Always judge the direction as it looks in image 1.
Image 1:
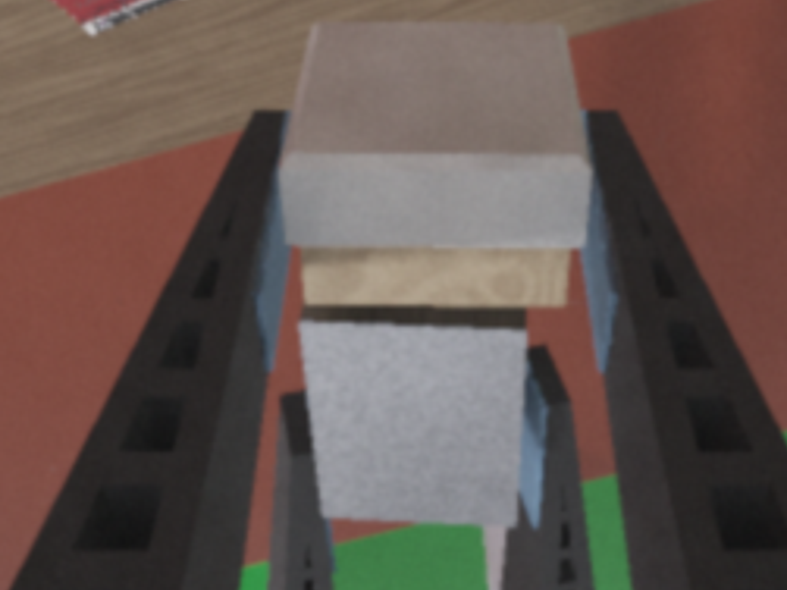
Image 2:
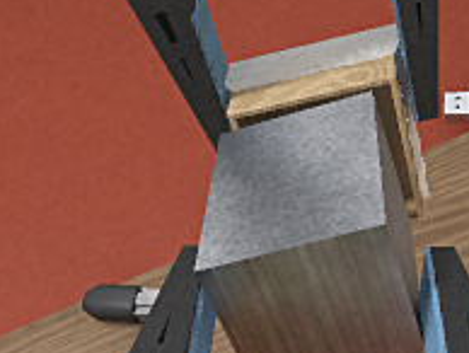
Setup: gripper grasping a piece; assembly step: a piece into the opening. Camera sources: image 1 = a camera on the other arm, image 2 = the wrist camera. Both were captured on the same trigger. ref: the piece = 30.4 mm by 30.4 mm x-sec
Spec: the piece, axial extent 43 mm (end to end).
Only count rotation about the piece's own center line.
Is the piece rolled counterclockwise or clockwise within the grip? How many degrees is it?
Clockwise, 17°

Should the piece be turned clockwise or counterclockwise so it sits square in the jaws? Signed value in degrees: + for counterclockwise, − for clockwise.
17
